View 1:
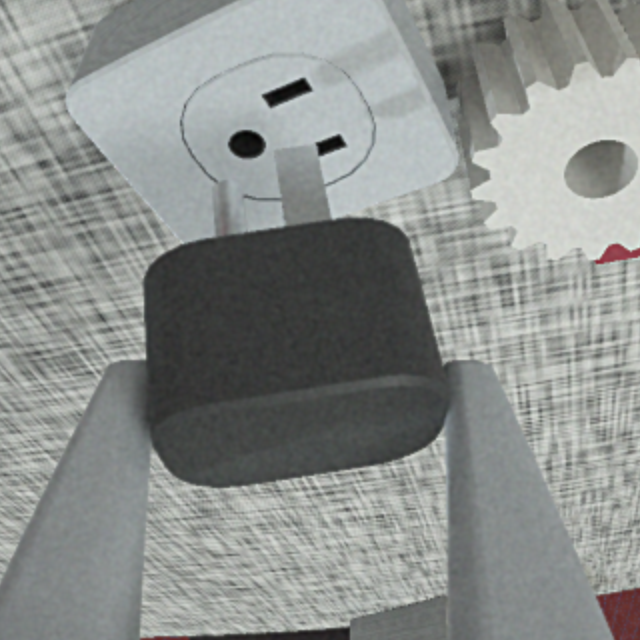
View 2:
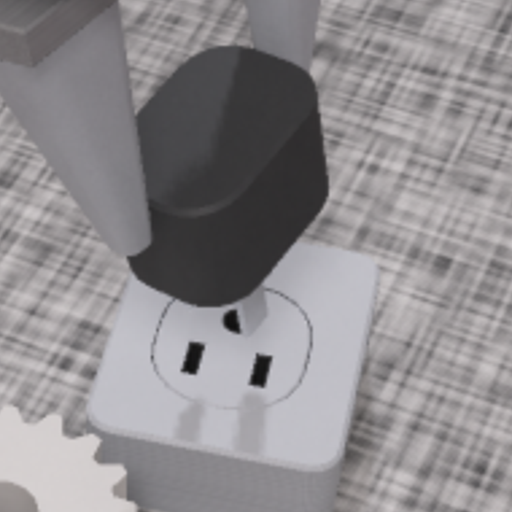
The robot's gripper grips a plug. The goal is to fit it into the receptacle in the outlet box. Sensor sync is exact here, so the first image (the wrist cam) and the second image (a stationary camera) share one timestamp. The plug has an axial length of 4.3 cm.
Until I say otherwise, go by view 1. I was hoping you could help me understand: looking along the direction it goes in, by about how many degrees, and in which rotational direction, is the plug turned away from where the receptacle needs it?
23° clockwise
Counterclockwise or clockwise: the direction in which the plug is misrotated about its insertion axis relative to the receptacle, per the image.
clockwise
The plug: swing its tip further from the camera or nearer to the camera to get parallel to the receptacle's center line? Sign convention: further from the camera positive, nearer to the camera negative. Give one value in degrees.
6
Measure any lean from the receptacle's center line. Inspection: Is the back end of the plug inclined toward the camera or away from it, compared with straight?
The back end is inclined 6° away from the camera.
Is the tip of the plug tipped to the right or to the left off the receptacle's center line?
Left
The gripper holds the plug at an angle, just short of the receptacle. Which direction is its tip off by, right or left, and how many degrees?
Left, 10 degrees
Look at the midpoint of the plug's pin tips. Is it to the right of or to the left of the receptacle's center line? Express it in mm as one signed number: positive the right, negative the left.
-1.5
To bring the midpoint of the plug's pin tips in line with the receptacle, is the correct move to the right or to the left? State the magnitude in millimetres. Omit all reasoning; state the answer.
Right, 1.5 mm
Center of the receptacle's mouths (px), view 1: (277, 132)
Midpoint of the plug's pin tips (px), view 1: (264, 182)
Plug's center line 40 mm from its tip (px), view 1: (301, 419)
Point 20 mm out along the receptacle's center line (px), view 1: (272, 216)
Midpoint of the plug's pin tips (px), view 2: (242, 293)
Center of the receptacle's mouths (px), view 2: (232, 343)
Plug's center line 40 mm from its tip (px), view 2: (211, 138)
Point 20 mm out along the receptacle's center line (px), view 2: (238, 269)
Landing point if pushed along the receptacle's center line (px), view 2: (238, 339)
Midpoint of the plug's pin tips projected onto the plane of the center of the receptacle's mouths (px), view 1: (268, 131)
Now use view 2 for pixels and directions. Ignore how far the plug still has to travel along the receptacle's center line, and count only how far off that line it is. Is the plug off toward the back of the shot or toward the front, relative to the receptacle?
Toward the back
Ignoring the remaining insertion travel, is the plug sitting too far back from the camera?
Yes.
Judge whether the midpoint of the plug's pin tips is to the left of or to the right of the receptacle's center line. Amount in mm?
Right, 1.1 mm
